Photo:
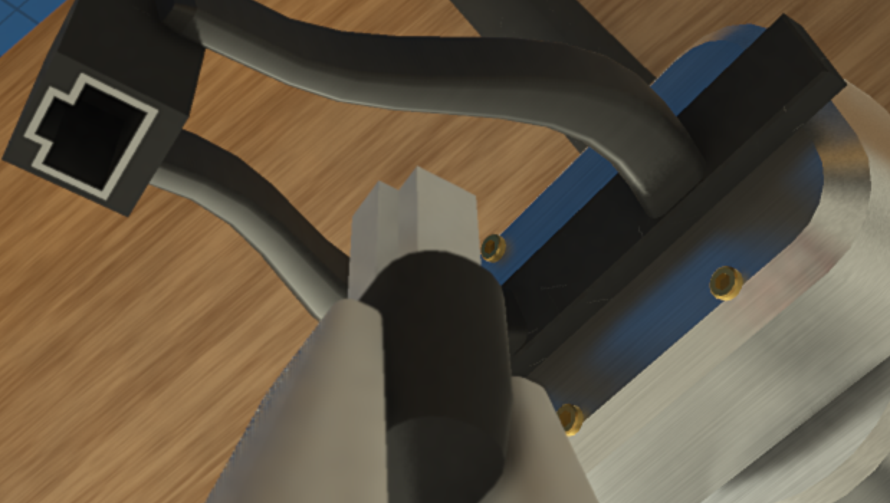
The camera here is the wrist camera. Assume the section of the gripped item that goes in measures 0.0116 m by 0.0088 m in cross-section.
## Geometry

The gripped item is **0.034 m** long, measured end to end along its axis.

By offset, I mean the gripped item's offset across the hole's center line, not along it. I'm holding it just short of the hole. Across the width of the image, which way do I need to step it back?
To the left.
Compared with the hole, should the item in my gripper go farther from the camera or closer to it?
It should go farther from the camera.
